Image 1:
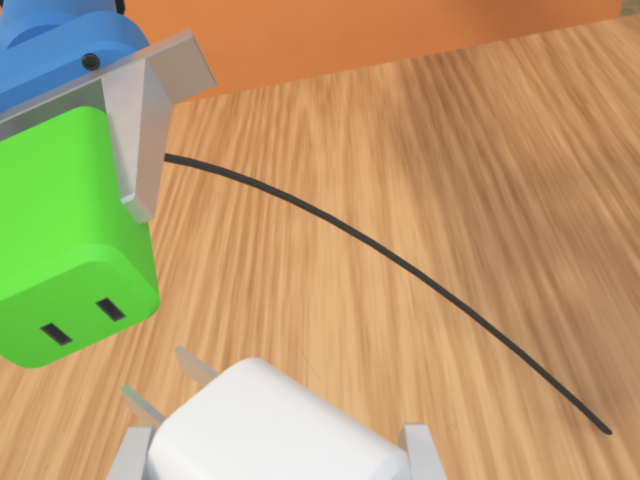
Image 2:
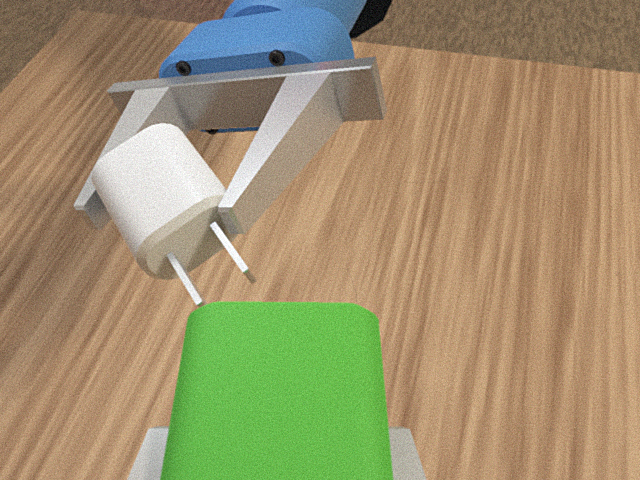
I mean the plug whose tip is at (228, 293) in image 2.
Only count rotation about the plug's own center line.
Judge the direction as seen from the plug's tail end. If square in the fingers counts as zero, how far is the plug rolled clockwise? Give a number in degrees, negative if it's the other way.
-9

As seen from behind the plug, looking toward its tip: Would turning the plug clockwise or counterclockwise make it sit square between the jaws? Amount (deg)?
Clockwise, 9°

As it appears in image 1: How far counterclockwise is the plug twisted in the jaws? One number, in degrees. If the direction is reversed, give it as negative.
9
